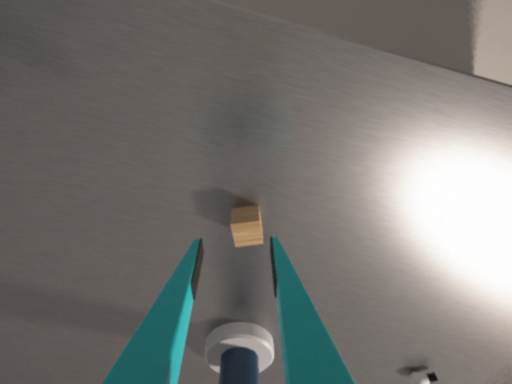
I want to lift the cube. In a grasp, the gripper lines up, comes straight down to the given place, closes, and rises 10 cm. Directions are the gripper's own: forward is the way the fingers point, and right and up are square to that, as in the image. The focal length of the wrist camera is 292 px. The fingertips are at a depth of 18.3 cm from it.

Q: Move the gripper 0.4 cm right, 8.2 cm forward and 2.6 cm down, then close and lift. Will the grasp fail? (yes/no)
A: yes

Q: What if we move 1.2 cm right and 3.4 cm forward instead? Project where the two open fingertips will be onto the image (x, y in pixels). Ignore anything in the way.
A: (225, 215) and (283, 213)

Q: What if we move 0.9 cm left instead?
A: (188, 245) and (255, 244)

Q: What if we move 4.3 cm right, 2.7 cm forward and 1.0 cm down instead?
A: (269, 231) and (326, 229)

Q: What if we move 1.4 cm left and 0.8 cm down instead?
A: (182, 256) and (248, 254)

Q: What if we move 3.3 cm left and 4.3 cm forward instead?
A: (167, 209) and (223, 208)

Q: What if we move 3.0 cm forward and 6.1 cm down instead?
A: (215, 279) and (266, 278)

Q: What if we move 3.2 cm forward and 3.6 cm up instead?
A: (204, 172) and (267, 170)

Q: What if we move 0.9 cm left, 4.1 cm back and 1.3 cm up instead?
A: (169, 280) and (256, 277)
